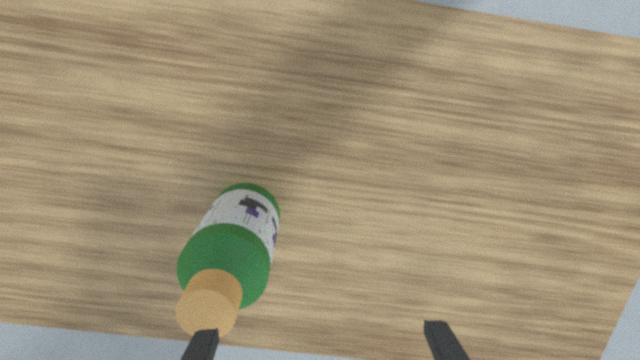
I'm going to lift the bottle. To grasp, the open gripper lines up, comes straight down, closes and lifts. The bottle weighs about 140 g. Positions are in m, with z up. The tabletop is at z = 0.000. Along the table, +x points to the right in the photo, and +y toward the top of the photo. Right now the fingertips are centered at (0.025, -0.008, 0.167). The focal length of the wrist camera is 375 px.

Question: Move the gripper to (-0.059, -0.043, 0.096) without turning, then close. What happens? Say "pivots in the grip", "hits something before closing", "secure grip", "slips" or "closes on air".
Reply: hits something before closing

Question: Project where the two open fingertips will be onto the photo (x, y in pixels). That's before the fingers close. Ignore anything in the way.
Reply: (94, 294) and (219, 289)

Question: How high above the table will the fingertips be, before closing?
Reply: 0.096 m

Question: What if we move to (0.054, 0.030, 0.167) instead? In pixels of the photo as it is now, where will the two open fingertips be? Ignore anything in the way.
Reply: (309, 222) and (535, 214)

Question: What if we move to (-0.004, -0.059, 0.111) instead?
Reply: (196, 338) and (326, 333)

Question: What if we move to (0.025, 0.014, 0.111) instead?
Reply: (244, 202) and (391, 197)

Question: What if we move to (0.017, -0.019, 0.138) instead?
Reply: (217, 304) and (379, 297)
